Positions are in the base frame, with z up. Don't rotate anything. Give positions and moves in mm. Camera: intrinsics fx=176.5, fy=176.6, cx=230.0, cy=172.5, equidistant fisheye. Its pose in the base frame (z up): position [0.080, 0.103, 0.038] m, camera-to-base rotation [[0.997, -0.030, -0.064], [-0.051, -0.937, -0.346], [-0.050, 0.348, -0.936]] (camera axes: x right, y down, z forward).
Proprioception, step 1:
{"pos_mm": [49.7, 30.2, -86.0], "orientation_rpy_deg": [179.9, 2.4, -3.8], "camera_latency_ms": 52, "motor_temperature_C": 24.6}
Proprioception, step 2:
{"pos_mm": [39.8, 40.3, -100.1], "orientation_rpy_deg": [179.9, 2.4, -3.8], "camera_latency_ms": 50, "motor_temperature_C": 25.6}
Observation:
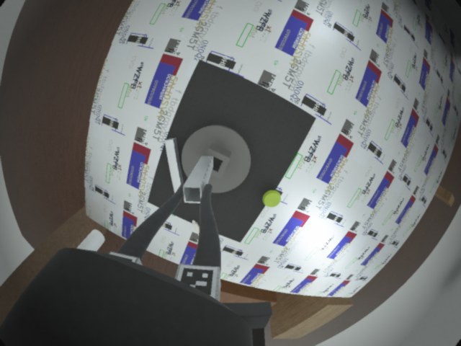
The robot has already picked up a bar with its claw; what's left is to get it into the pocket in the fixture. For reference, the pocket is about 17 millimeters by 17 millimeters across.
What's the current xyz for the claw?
[39.8, 40.3, -100.1]

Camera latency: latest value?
50 ms

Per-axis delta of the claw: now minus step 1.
[-9.9, 10.1, -14.1]
